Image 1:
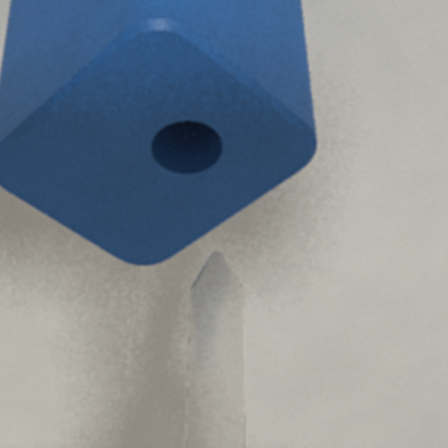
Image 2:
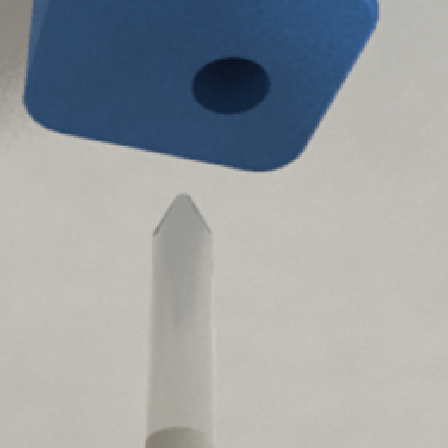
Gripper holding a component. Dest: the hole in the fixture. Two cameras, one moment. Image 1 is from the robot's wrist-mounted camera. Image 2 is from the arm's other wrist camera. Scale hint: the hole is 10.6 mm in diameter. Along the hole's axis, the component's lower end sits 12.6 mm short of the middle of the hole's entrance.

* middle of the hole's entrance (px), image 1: (186, 148)
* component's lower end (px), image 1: (217, 255)
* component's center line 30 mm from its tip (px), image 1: (215, 428)
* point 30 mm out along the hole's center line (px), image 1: (188, 308)
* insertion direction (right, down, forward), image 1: [0.01, -0.83, 0.56]
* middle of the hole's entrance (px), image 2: (230, 86)
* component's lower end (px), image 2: (183, 198)
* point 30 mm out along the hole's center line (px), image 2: (238, 262)
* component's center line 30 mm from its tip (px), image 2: (180, 384)
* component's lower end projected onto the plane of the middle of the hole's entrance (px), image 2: (182, 130)
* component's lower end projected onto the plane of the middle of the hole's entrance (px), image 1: (215, 193)
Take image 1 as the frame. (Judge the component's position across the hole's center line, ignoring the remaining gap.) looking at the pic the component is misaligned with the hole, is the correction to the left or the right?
to the left
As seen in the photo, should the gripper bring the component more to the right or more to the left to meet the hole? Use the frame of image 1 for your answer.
It should bring it more to the left.
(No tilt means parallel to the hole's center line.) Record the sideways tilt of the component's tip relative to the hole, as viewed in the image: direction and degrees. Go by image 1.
Right, 2°
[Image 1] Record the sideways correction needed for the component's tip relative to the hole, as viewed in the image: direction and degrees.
Left, 2°
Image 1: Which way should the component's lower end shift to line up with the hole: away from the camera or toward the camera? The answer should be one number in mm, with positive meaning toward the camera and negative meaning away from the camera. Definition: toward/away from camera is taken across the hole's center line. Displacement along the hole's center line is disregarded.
9.8
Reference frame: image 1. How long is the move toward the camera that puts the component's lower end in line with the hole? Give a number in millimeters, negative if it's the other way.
9.8
